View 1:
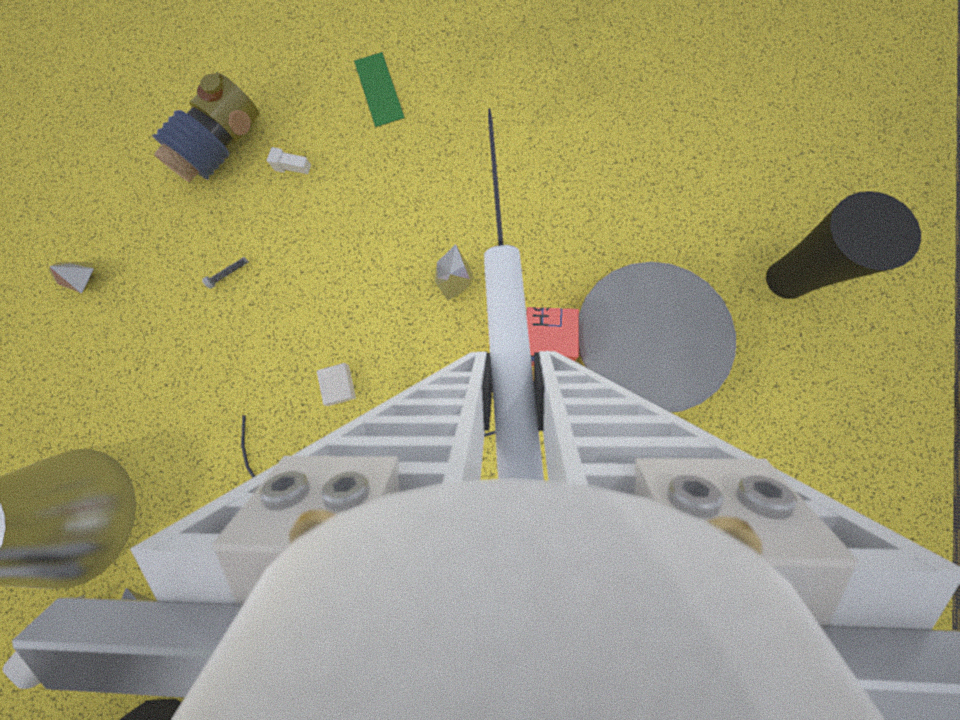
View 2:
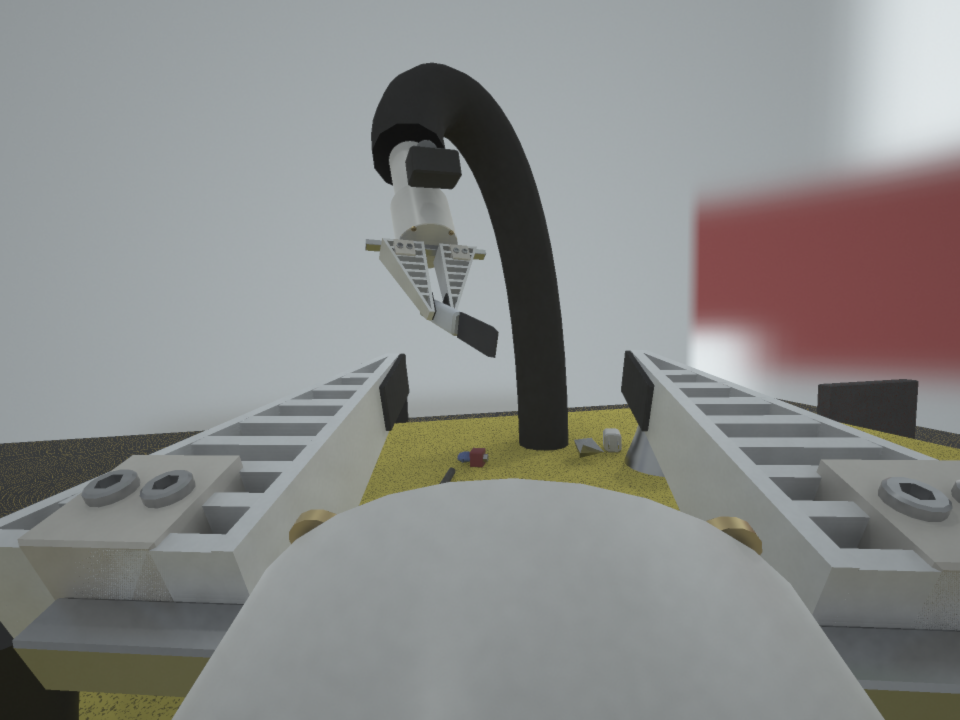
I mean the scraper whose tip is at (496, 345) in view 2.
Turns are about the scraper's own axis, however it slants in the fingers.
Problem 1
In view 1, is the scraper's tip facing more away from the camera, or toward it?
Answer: Away
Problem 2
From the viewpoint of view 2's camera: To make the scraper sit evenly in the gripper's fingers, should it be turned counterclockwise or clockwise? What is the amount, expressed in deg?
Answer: Counterclockwise, 2 degrees
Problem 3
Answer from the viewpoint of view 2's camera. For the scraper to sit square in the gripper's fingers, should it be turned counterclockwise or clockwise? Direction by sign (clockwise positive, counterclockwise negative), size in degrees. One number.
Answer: -2
